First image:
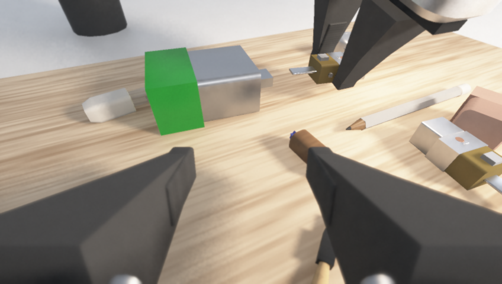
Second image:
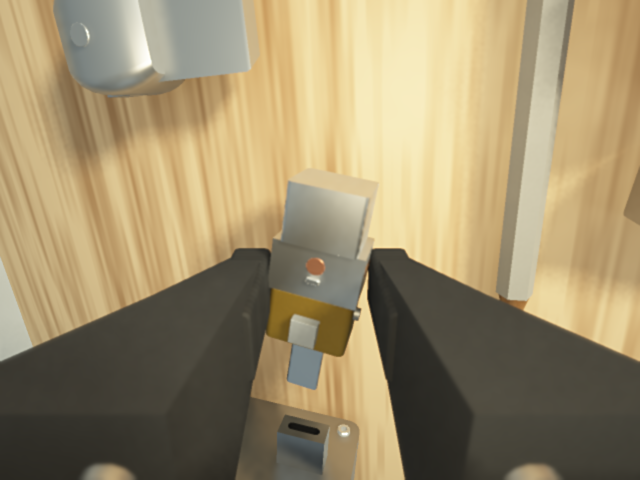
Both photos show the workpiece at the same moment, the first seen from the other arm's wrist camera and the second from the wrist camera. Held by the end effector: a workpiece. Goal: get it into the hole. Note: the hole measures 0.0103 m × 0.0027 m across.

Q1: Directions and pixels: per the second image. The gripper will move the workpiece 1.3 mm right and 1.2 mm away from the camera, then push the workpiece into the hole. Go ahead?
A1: Not yet. Tilt the workpiece's back end 6 degrees left, pivoting on its leading end. Then make that move, and slide it straight in.

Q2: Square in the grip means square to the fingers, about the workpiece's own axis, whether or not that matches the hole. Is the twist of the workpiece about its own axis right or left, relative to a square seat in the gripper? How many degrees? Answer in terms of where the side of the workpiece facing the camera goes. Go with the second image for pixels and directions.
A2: Left, 15 degrees
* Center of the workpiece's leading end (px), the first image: x=290, y=71
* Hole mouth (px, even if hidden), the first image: x=269, y=77
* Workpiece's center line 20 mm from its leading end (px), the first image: x=314, y=69
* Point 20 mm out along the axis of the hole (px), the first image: x=293, y=73
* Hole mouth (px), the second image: x=303, y=428
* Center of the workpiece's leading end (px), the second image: x=301, y=384
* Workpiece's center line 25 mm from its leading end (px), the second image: x=314, y=311
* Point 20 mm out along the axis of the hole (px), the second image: x=306, y=376
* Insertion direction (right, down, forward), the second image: [-0.05, 0.93, 0.36]
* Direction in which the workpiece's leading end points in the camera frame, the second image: [-0.15, 0.91, 0.38]
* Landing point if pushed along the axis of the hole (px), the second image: x=299, y=431
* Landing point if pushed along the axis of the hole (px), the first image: x=268, y=75
